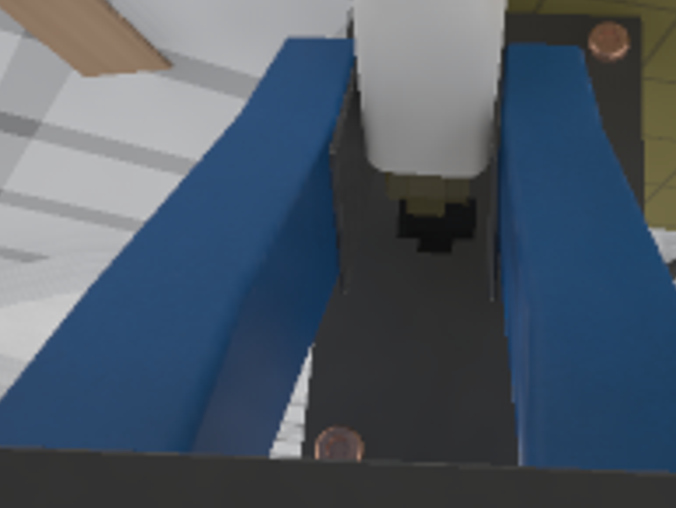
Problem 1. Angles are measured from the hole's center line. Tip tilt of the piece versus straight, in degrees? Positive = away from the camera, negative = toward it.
-3°

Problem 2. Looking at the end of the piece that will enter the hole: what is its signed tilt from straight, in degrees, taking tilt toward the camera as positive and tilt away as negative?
3°

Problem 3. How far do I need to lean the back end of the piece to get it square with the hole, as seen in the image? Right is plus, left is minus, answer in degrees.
-4°

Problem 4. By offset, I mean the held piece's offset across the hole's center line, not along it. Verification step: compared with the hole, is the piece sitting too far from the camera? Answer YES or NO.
YES

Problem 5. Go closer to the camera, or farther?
Closer.

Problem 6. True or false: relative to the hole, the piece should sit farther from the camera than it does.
False
